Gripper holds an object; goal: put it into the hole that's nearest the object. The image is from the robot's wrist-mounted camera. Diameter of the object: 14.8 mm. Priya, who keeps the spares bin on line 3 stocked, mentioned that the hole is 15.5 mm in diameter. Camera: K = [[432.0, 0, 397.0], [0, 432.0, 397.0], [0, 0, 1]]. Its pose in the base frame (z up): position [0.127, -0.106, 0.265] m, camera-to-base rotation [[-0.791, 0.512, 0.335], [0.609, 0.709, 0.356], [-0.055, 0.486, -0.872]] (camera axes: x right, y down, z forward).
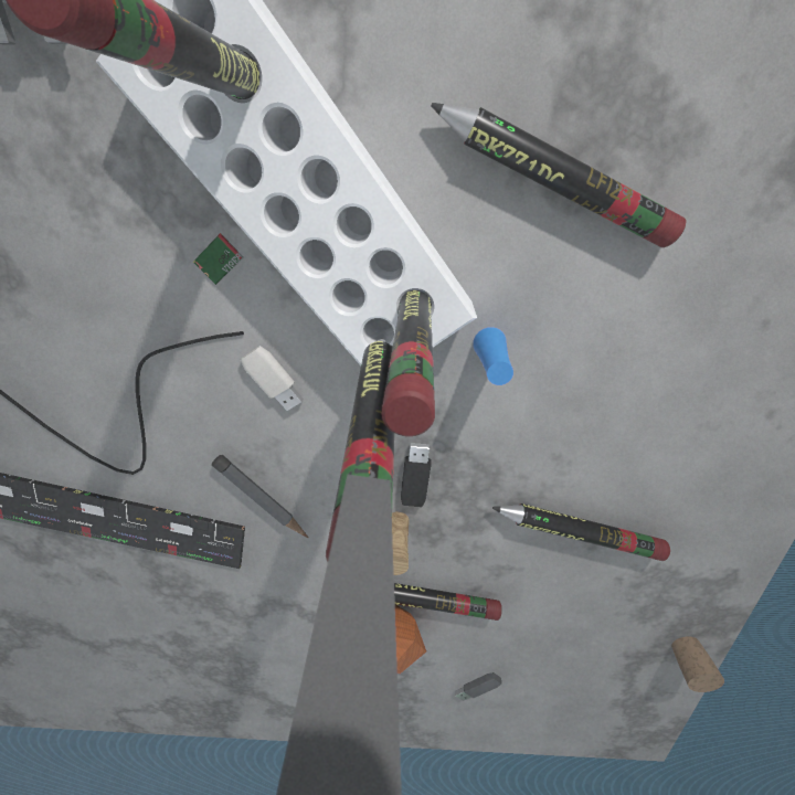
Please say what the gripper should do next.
Tilt the object's back end 3° left, pivoting on its leading end. Move the object 2.5 mm left and 0.8 mm away from the camera. Then push it straight in.
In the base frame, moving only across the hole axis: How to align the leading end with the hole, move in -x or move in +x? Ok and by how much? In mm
+x, 2.1 mm
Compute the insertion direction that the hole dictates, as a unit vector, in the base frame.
[0.00, 0.00, -1.00]
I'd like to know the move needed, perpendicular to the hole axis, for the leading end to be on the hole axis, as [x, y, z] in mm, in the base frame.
[2.1, -1.4, 0.0]
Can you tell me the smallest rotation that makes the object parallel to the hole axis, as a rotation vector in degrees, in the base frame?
[3, 1, 0]
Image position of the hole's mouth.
(378, 333)
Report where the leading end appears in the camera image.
(382, 339)
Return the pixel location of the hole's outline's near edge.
(381, 319)
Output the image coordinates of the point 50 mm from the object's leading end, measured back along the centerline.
(376, 392)
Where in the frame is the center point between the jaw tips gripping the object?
(360, 520)
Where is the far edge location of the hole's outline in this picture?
(374, 348)
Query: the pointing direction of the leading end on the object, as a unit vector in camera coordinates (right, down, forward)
[0.01, -0.51, 0.86]
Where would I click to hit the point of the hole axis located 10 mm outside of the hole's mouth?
(376, 341)
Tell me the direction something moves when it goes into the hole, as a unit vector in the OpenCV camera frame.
[0.06, -0.49, 0.87]
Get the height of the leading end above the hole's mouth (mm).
7.6 mm
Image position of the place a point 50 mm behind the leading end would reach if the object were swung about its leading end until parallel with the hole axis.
(370, 388)
